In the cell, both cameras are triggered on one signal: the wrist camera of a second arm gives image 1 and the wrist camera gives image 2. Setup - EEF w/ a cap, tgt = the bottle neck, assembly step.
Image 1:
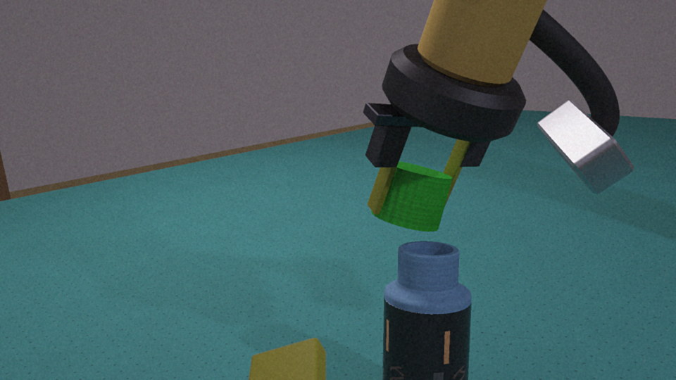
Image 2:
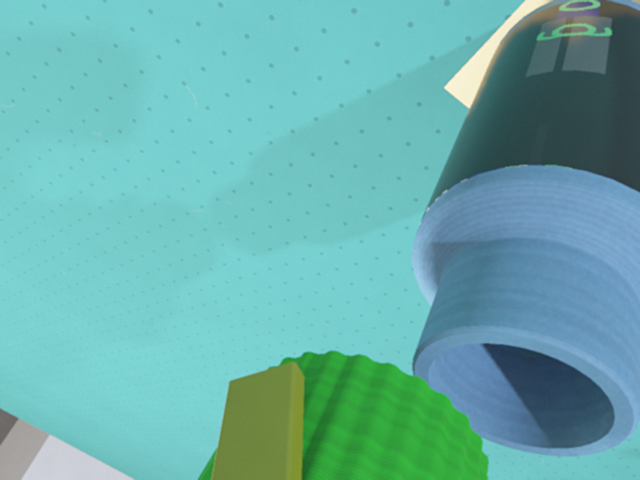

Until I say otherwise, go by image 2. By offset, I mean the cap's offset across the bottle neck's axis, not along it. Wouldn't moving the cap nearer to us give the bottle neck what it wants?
Yes

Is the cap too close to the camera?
No.

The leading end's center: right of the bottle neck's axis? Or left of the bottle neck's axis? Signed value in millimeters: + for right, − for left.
-20.0

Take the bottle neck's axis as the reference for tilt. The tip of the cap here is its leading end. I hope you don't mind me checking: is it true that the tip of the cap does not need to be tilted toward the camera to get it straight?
No

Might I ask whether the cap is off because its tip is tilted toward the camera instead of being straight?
No

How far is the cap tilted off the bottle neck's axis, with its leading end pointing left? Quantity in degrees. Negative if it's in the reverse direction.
3

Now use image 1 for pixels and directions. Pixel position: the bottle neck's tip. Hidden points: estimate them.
[428, 248]

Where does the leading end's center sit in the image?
[404, 220]

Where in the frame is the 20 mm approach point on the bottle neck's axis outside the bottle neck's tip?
[429, 211]

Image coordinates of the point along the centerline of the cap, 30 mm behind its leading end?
[417, 169]

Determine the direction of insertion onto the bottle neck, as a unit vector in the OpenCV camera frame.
[0.00, 0.99, 0.16]

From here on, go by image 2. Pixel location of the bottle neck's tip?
[514, 399]

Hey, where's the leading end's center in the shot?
[362, 443]

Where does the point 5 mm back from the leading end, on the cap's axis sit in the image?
[352, 470]

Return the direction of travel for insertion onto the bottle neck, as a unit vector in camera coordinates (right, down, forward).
[0.39, -0.67, 0.63]

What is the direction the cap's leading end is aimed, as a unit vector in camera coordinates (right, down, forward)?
[0.33, -0.51, 0.79]

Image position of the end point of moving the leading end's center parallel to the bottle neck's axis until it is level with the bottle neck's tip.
[385, 384]

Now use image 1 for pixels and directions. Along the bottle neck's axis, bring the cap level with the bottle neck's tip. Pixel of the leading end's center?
[404, 239]
